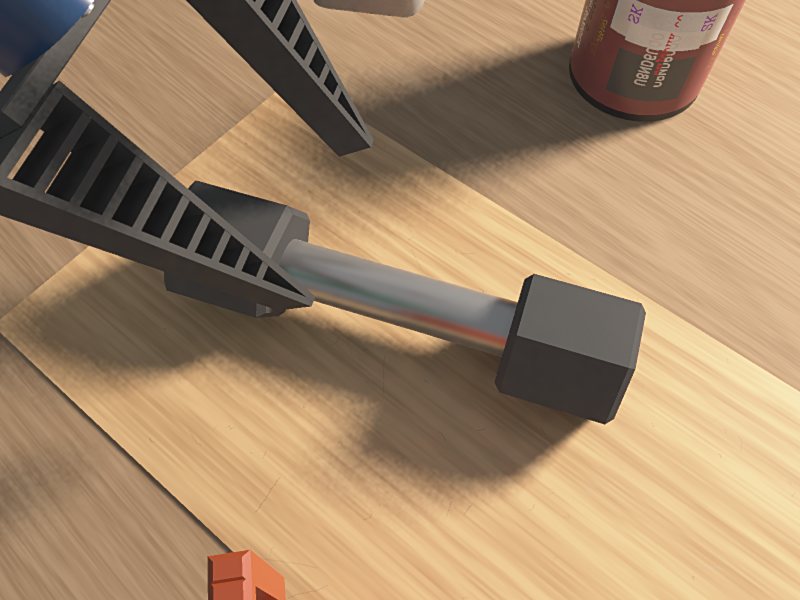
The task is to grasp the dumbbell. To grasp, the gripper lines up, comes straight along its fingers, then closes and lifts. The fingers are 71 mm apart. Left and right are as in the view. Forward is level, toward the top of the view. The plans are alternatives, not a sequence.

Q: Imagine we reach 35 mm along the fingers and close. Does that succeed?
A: No.

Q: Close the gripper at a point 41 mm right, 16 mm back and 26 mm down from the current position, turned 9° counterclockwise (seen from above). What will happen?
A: It slips out of the fingers as they lift.
